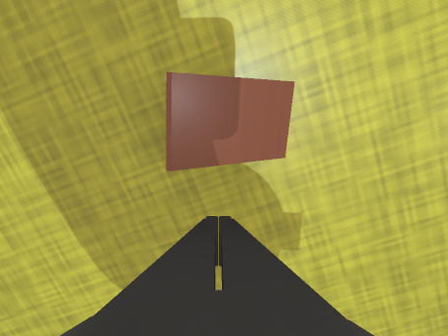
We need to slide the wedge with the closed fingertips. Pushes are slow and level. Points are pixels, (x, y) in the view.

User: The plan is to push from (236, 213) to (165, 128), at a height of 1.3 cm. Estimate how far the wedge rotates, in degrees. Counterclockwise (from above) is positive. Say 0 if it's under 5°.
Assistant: -38
